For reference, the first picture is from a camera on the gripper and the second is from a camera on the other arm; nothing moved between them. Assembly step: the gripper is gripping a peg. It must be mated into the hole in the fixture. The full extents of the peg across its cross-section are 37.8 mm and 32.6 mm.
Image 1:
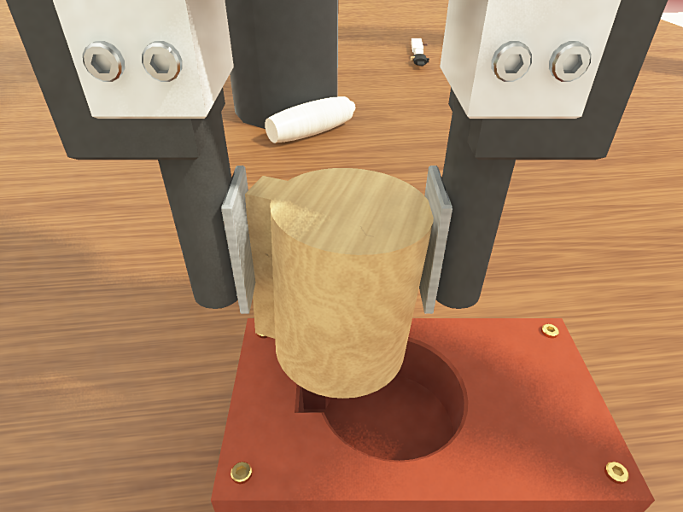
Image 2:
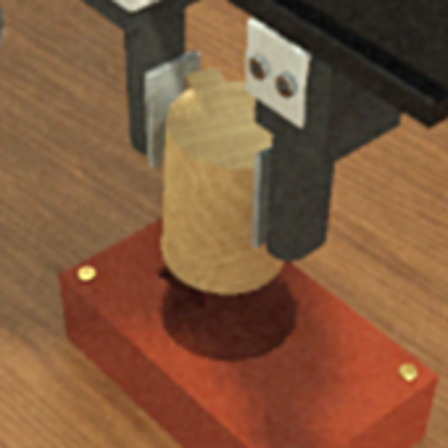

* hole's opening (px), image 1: [391, 390]
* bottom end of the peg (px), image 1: [340, 343]
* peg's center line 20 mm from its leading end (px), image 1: [345, 284]
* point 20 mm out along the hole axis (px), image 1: [398, 335]
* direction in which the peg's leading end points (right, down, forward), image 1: [-0.05, 0.79, 0.61]
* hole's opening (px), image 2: [229, 309]
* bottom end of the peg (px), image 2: [223, 249]
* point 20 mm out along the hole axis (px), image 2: [230, 252]
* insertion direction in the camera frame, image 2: [0.00, 0.63, 0.78]
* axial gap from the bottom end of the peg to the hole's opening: 6.7 mm
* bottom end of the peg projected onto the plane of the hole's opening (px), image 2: [223, 267]
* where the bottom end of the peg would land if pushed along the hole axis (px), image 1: [340, 360]
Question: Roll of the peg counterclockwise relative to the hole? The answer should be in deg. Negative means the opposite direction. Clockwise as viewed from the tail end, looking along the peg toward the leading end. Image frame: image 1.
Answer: -18
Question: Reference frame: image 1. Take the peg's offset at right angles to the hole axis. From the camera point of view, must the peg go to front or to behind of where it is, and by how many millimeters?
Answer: To front, 7.8 mm
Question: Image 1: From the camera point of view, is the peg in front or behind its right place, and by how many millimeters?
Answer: Behind, 7.8 mm
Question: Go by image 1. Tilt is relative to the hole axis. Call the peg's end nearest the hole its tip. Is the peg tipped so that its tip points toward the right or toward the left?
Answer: Its tip points toward the left.
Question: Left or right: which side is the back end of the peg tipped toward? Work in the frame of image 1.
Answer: Right
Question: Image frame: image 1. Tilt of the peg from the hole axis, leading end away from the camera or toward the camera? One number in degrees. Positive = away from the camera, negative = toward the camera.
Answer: -1
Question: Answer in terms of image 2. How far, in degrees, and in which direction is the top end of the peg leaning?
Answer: 3° to the right
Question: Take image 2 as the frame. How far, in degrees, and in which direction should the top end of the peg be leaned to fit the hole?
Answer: 3° to the left
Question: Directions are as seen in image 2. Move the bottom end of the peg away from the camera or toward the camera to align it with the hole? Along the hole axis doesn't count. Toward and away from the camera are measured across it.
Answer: toward
